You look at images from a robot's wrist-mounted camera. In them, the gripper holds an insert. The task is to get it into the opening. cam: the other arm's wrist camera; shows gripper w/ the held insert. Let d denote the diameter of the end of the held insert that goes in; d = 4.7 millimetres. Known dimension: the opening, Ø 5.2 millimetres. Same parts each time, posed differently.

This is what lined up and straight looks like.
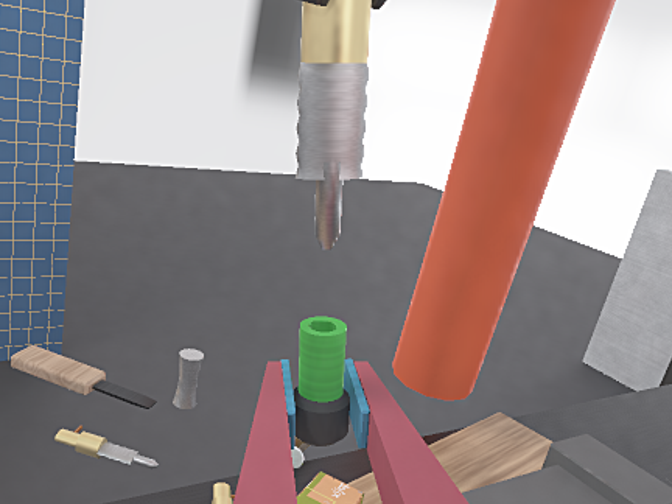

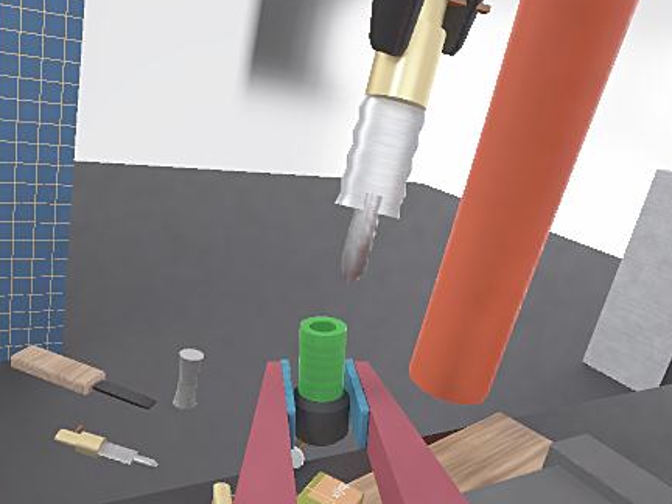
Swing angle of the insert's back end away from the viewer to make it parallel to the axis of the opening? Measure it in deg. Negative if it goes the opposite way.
-15

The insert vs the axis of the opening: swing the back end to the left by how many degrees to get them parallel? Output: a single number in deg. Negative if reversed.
11

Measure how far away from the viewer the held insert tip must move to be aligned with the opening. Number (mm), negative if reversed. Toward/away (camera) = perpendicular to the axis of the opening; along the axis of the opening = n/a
3.3

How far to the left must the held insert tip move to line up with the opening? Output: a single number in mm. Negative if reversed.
4.4
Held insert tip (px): x=349, y=282
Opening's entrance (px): x=323, y=325

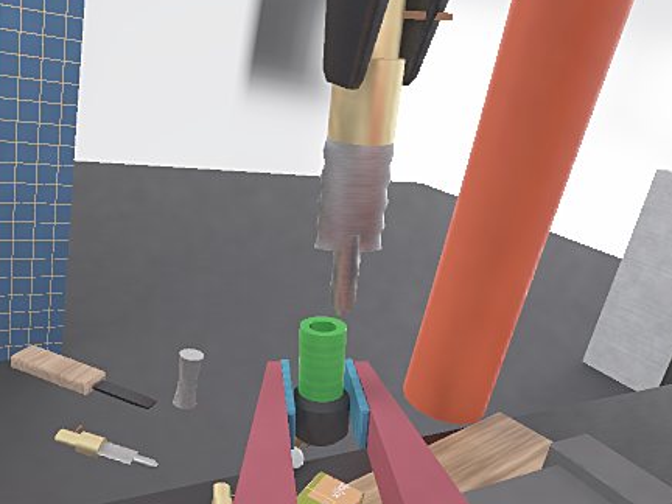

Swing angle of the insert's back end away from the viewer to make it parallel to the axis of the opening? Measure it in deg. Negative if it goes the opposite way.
3

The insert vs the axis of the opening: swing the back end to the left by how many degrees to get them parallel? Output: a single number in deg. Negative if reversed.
3

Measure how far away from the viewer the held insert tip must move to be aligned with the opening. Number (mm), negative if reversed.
2.6

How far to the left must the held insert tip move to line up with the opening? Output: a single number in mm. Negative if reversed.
3.1
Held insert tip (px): x=340, y=313
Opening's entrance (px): x=323, y=325

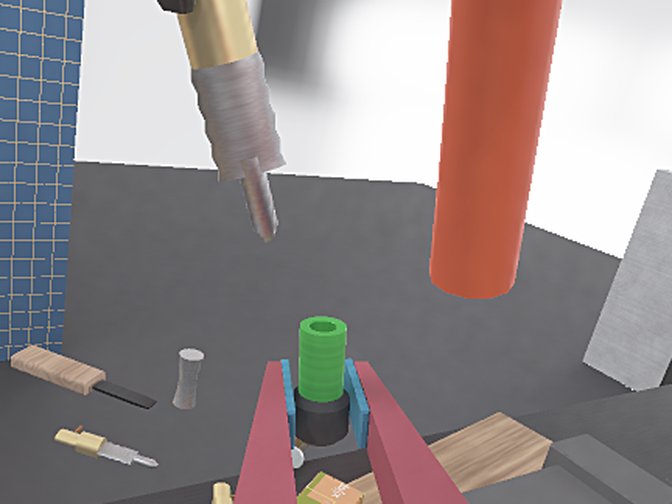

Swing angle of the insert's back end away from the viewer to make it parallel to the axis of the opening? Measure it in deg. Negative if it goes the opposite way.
8

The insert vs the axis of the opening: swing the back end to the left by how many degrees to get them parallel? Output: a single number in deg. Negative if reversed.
-13

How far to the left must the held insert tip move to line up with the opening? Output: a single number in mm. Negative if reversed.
-10.5
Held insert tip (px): x=268, y=239
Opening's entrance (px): x=323, y=325

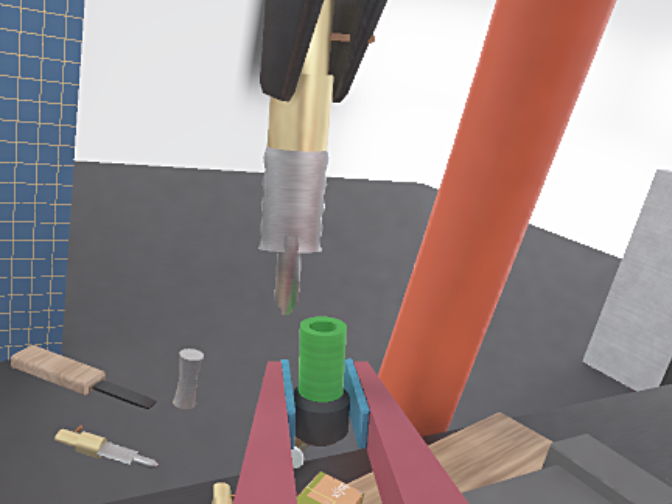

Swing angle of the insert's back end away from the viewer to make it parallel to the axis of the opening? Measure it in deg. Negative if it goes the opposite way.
-3

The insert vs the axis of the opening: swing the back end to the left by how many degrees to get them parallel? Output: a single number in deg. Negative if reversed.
3

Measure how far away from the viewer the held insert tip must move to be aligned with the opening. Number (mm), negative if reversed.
-3.6

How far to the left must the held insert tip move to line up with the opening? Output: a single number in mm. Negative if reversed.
-7.4
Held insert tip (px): x=285, y=313
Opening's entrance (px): x=323, y=325

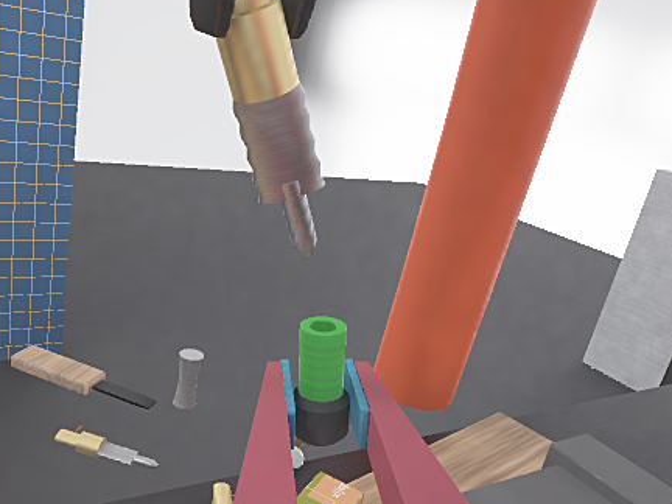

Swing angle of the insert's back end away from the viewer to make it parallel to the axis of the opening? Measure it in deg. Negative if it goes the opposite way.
15

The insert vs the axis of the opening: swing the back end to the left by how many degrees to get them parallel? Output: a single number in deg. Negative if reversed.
-13

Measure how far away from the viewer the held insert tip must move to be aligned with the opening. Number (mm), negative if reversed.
-3.1

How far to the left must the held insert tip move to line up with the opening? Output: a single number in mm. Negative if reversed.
-3.4
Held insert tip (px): x=307, y=253
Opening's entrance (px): x=323, y=325
